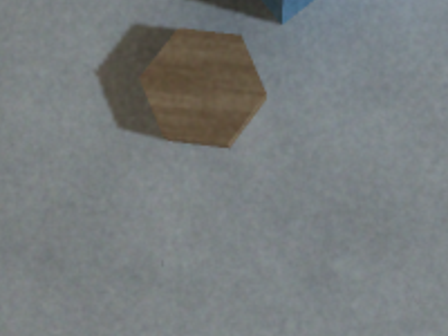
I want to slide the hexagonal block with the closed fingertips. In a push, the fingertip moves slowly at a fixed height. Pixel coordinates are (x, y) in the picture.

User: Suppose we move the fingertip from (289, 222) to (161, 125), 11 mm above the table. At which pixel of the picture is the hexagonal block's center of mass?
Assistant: (204, 88)

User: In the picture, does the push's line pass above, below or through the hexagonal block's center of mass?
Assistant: Below it

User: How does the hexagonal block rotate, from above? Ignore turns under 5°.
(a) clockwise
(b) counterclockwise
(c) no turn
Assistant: a
